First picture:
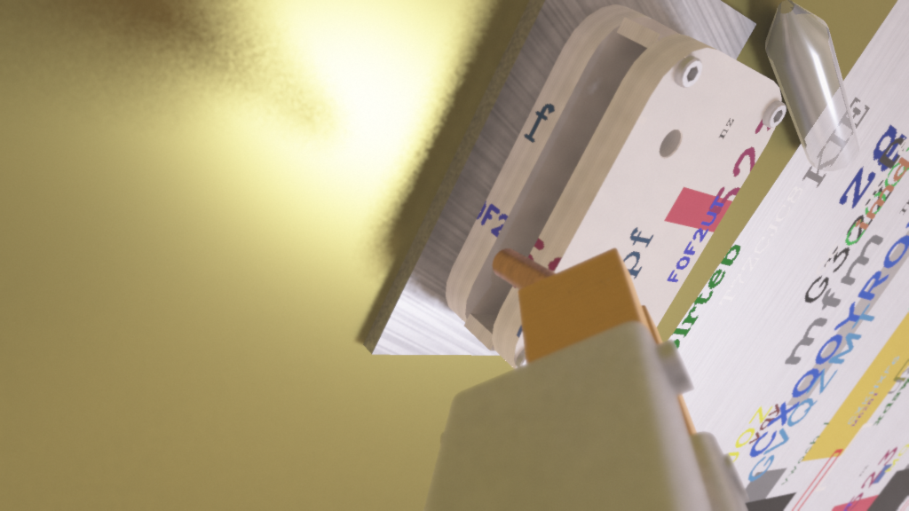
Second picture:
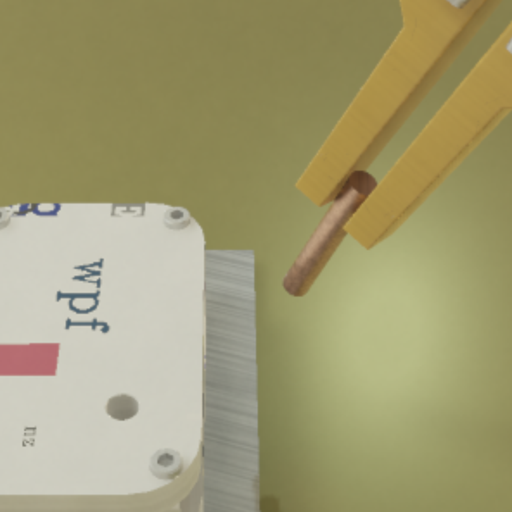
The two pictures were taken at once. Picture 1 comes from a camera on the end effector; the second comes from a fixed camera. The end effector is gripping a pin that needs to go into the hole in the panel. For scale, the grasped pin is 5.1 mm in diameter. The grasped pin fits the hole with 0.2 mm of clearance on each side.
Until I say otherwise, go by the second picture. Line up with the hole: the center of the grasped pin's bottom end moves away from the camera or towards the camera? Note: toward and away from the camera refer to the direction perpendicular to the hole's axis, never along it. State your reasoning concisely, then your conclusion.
The second picture: tip at (295,284), hole at (122,406)
The first picture: tip at (506,263), hole at (671,143)
Let g be the gap along the axis, d the offset away from the second picture's camera, and s the offset to the right in the second picture
s ≈ 30.7 mm
In the second picture it looks 19.0 mm out along the axis: 0.65 g + 0.75 d - 0.08 s = 19.0
In the first picture it looks 30.0 mm across the axis (down is positive): 0.99 d + 0.11 s = 30.0
Solving: g = 2.0 mm, d = 26.9 mm
=> towards
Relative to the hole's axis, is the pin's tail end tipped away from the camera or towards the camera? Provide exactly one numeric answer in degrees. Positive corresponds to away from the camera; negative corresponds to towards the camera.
-13
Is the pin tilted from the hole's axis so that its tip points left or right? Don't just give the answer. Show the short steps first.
Tip at (295,284)
30 mm back along its center line: (358,190)
If it were straight, that would be at (300,157)
The difference has a component of 54.9 px right
At about 5.95 px/mm, that's 54.9 / 5.95 = 9.2 mm
Its tail end leans asin(9.2 / 30) = 18° that way, so its tip points left
=> left
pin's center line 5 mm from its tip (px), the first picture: (520,271)
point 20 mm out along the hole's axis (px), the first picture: (759,195)
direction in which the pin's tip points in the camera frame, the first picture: [-0.43, -0.28, 0.86]
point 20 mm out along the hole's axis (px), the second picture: (115,324)
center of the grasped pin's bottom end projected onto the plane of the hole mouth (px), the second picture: (295,293)
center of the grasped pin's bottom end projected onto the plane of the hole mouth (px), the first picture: (498,256)
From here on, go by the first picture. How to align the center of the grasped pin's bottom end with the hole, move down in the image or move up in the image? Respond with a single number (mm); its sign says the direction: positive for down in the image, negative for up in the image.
-33.0
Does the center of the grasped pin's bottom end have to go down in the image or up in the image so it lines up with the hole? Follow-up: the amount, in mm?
up, 33.0 mm
